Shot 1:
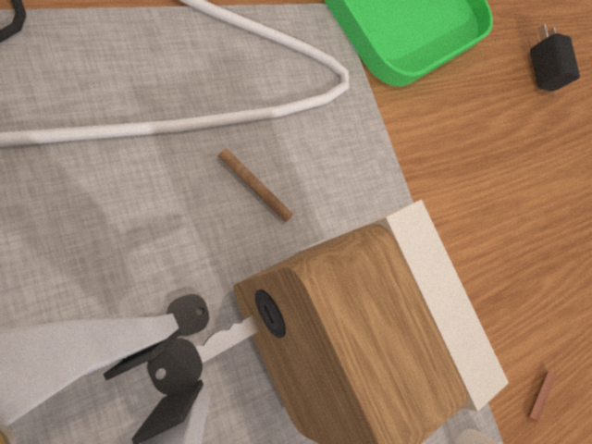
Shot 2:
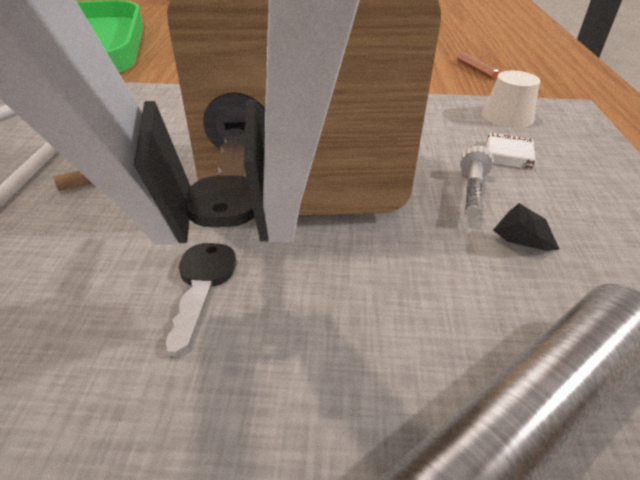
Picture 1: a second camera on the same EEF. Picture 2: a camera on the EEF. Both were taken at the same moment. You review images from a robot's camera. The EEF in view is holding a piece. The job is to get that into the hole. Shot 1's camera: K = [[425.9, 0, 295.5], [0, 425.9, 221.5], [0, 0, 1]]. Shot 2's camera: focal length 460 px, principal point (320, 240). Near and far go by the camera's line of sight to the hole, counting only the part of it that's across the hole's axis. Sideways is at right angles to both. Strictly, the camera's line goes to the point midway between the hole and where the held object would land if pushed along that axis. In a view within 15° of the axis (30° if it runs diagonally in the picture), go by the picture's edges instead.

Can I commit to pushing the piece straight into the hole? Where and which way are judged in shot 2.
Yes. It's lined up and straight, so guide it straight in.
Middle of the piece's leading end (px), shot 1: (260, 318)
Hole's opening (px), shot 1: (268, 314)
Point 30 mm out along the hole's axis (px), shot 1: (204, 349)
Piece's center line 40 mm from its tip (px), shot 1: (171, 367)
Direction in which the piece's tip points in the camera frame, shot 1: [0.81, -0.36, 0.47]
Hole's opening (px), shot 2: (236, 126)
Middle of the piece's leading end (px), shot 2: (235, 131)
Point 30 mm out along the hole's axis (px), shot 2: (227, 174)
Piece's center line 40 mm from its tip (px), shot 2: (222, 203)
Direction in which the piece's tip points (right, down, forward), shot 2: [-0.05, -0.65, 0.76]
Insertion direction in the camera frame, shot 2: [-0.05, -0.65, 0.76]
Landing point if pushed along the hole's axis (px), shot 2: (236, 126)
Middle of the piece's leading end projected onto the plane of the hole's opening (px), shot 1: (268, 314)
